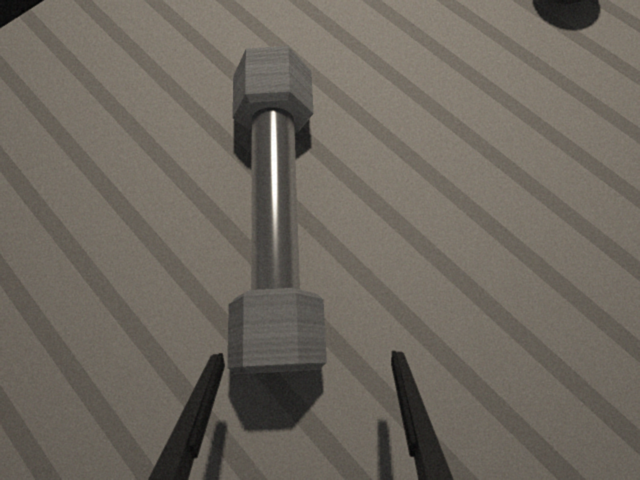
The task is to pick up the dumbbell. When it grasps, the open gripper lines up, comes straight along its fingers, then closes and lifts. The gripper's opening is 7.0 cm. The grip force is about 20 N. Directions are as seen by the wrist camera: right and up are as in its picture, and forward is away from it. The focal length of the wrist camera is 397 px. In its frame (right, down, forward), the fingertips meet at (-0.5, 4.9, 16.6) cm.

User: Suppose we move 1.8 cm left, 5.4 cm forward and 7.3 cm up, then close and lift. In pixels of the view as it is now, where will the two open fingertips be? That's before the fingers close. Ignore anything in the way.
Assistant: (215, 198) and (341, 195)

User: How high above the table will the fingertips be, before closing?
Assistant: 1.1 cm

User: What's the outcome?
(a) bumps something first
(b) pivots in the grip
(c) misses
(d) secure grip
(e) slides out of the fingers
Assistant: d

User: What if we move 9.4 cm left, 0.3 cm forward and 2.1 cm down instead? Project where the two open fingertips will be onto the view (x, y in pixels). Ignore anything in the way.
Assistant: (5, 405) and (167, 403)
